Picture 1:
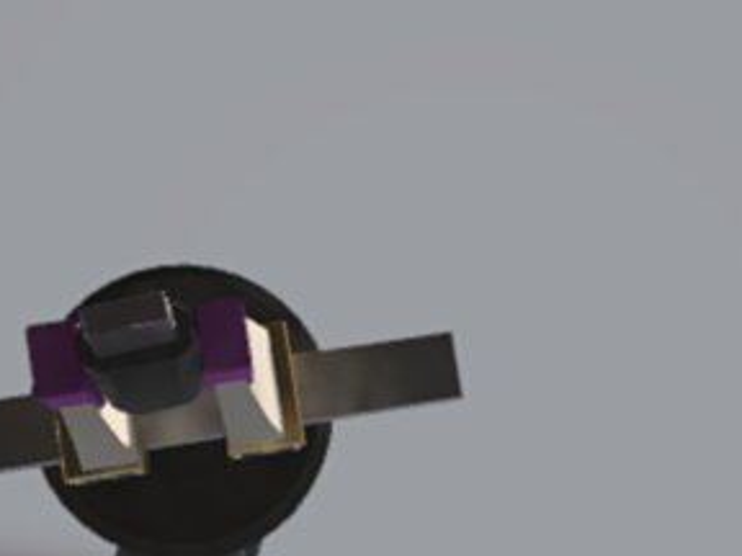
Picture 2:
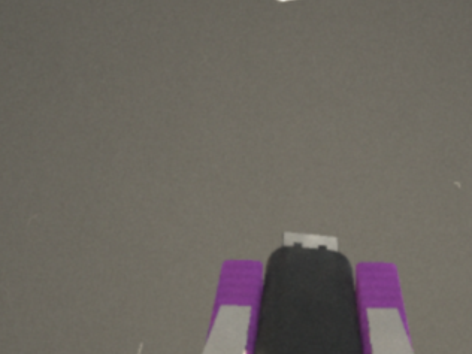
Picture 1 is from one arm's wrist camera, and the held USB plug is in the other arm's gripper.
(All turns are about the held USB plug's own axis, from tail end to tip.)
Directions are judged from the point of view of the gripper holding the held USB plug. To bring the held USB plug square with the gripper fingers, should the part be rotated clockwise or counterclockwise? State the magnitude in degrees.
counterclockwise, 5°
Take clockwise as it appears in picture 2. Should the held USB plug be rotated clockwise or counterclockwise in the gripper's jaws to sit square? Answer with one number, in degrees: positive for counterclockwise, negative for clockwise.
5
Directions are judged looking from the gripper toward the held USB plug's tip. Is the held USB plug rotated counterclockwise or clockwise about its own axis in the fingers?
clockwise
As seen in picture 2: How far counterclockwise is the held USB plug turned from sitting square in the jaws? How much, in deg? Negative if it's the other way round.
-5
